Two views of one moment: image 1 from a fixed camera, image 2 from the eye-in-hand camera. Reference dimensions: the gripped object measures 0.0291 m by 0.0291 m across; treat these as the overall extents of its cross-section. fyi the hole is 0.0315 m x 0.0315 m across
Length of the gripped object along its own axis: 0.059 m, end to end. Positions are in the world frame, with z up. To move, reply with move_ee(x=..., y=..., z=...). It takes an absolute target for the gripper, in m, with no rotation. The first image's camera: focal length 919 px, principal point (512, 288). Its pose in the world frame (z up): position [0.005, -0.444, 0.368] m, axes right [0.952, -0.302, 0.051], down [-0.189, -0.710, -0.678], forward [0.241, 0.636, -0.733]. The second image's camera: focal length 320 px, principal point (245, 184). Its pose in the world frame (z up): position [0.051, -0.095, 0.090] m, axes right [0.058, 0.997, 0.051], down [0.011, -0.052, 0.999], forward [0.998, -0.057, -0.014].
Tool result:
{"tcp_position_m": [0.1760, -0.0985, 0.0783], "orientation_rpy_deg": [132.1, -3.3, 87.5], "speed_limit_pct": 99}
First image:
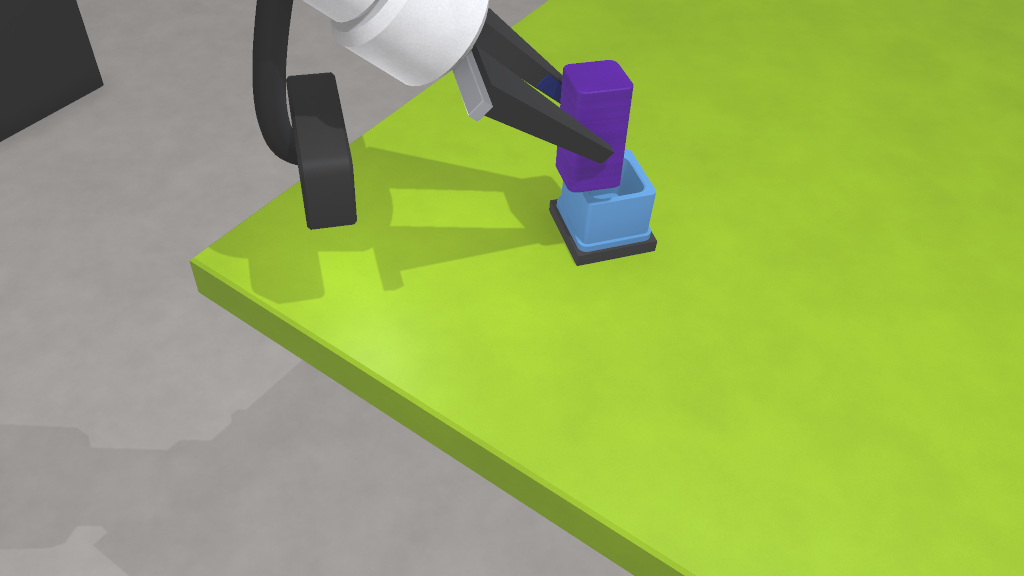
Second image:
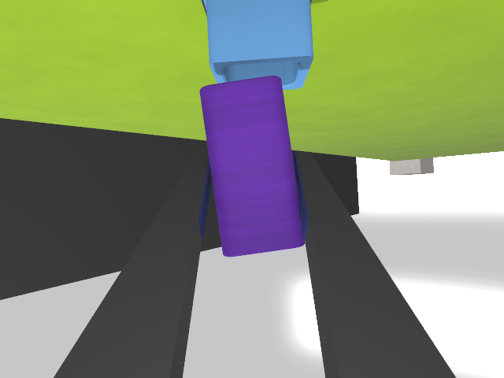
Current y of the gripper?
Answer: -0.0985 m
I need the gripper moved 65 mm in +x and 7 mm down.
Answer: move_ee(x=0.2410, y=-0.0985, z=0.0713)
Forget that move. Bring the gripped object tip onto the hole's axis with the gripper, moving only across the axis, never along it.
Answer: move_ee(x=0.1939, y=-0.0902, z=0.0783)
